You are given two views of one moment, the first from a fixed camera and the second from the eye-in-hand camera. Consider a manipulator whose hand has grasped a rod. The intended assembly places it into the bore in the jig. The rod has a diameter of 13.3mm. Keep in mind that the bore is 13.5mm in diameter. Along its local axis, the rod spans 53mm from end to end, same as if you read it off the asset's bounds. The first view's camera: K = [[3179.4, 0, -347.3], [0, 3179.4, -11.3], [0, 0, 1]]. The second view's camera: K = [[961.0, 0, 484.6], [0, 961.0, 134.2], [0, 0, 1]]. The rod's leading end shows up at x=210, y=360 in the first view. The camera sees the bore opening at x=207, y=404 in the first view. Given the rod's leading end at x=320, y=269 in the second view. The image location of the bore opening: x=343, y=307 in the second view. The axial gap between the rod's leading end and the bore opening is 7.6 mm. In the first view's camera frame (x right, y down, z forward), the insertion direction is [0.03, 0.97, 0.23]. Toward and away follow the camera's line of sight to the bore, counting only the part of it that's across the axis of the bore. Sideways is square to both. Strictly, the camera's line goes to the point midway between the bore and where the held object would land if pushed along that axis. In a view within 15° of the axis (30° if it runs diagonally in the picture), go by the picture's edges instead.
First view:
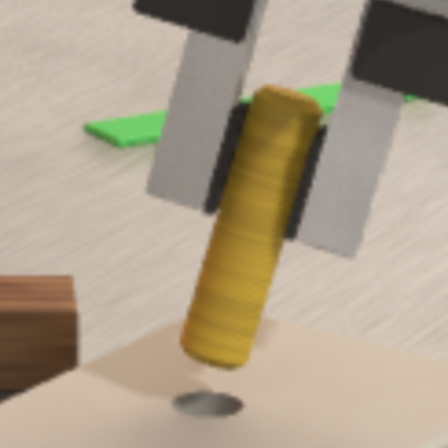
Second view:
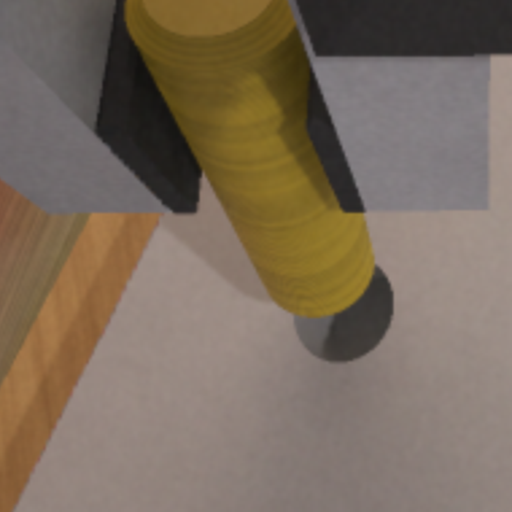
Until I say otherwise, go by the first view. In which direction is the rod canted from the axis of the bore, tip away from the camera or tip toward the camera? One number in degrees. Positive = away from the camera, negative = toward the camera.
-7.3
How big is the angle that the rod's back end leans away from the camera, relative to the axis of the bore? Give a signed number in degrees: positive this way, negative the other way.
+7.3
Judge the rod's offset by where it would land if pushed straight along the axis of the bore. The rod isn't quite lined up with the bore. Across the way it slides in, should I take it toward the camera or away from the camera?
toward
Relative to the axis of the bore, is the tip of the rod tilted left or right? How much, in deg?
Left, 15.6 deg
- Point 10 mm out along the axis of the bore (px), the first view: x=207, y=354
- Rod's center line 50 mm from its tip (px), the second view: x=220, y=8
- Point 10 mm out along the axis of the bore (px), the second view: x=310, y=291
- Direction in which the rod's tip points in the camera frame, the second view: [0.00, 0.51, 0.86]
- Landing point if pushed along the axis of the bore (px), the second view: x=344, y=283
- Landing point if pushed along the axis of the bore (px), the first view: x=210, y=398
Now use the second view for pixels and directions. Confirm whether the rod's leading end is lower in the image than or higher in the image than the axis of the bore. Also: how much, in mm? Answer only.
Higher, 2.8 mm
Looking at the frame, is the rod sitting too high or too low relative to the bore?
Too high
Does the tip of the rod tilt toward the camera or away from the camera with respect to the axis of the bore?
Away
